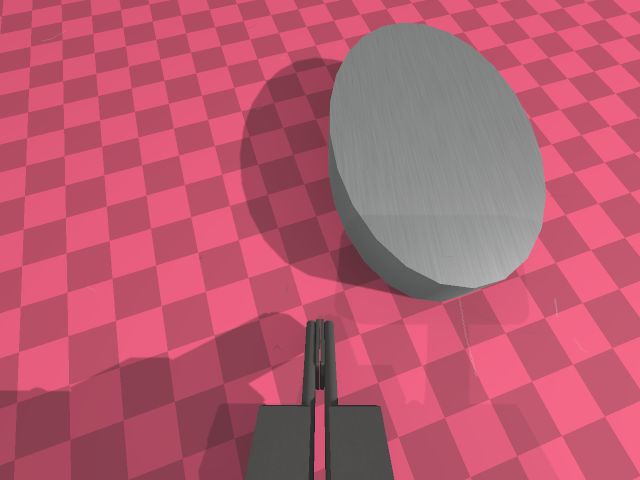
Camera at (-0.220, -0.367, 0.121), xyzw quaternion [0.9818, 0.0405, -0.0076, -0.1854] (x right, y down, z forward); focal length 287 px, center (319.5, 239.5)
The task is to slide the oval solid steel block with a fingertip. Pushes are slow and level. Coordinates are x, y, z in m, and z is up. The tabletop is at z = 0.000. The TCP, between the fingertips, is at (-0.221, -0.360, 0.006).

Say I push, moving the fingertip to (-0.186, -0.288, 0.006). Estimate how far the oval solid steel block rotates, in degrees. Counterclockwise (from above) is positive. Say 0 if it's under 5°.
0

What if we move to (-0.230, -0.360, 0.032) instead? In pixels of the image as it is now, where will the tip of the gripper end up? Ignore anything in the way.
(288, 323)
